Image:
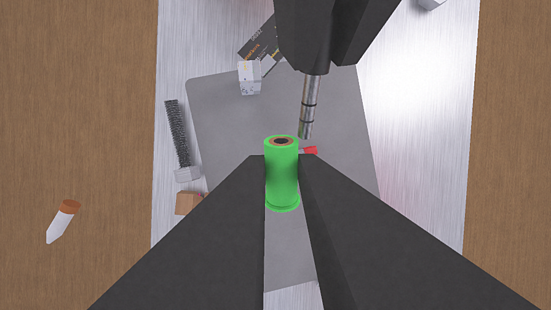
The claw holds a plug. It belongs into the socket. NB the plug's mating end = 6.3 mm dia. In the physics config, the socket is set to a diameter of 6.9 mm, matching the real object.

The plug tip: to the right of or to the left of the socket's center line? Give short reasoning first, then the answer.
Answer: Leading end at (304, 137), socket at (281, 140)
Gap along the axis ≈ 1.5 mm
Pushed straight in, it lands at (303, 140)
Its miss has a component of 22.8 px to the right
Scale that way ≈ 2.21 px/mm
Offset = 22.8 / 2.21 = 10.3 mm
Answer: right
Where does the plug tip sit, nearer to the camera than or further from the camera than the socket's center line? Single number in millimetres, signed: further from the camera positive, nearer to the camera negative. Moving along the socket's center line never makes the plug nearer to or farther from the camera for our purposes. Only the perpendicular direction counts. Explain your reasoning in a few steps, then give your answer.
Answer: Leading end at (304, 137), socket at (281, 140)
Gap along the axis ≈ 1.5 mm
Pushed straight in, it lands at (303, 140)
Its miss has a component of 0.9 px further from the camera
Scale that way ≈ 0.86 px/mm
Offset = 0.9 / 0.86 = 1.0 mm
Answer: 1.0
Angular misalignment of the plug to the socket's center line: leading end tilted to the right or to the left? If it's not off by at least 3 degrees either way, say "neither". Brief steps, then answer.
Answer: Leading end at (304, 137)
30 mm back along its center line: (313, 70)
If it were straight, that would be at (306, 66)
The difference has a component of 6.6 px to the right
At about 2.61 px/mm, that's 6.6 / 2.61 = 2.5 mm
Its rear end leans asin(2.5 / 30) = 5° that way, so its leading end points to the left
Answer: left
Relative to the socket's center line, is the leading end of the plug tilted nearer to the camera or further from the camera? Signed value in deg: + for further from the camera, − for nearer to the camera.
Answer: 11
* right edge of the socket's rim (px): (288, 140)
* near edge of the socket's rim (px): (280, 143)
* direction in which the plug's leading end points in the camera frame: [-0.04, 0.79, 0.61]
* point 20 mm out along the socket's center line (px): (280, 96)
